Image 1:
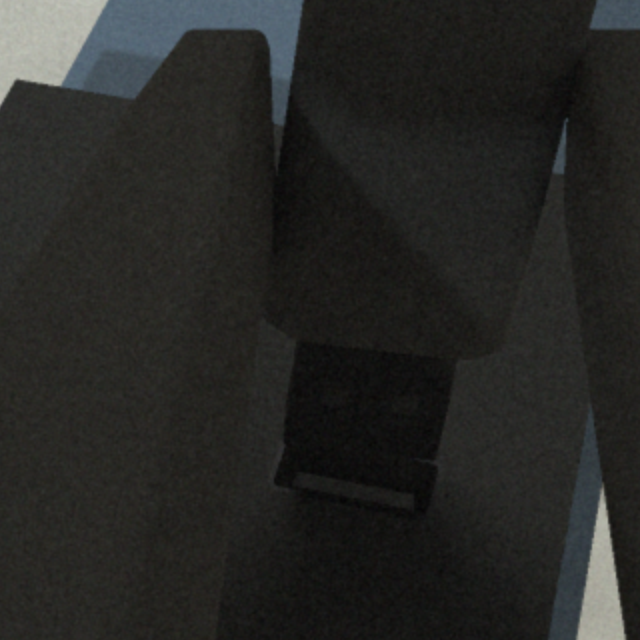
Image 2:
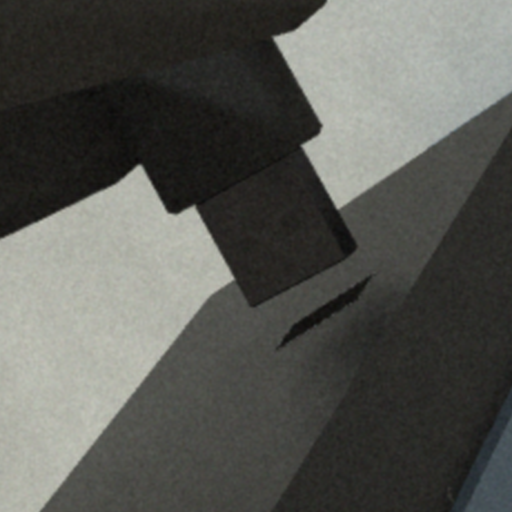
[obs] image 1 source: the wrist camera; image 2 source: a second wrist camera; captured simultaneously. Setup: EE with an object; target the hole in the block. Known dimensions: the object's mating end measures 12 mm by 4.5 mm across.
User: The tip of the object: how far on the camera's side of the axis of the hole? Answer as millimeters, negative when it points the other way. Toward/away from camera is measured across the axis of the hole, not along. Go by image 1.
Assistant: -1.2

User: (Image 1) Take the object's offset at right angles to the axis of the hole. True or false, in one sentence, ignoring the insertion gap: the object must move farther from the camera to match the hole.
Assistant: False, it must not move farther from the camera.
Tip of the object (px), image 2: [305, 278]
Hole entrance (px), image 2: [324, 312]
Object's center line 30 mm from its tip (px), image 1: [424, 119]
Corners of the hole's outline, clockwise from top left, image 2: [293, 324], [375, 272], [357, 299], [274, 351]
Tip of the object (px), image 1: [359, 434]
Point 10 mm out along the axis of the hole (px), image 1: [357, 398]

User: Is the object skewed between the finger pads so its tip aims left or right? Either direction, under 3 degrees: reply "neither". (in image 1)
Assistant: Left
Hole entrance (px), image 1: [356, 475]

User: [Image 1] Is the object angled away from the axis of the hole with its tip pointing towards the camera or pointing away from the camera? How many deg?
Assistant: Towards, 10 degrees

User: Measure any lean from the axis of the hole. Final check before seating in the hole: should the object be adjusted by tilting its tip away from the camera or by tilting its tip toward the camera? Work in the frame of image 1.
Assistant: It should be adjusted by tilting its tip 10° away from the camera.
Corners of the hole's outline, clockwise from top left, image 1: [288, 435], [439, 465], [426, 517], [271, 485]
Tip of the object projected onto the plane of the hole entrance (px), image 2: [328, 306]
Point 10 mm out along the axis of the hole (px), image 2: [260, 237]

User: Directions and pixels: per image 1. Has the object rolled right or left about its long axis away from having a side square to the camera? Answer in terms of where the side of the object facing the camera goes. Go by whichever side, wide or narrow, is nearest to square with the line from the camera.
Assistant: Right
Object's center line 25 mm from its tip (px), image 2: [185, 63]

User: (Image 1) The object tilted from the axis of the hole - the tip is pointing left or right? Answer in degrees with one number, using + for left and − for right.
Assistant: +8

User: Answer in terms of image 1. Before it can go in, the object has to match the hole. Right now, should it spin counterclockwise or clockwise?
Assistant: clockwise

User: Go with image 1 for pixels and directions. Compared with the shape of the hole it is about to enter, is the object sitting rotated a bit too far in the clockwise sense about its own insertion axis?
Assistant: No
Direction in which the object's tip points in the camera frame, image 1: [-0.17, 0.82, 0.55]
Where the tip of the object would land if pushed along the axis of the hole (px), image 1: [359, 462]

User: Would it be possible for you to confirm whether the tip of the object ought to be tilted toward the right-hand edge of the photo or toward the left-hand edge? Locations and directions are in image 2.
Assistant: It ought to be tilted toward the right-hand edge.
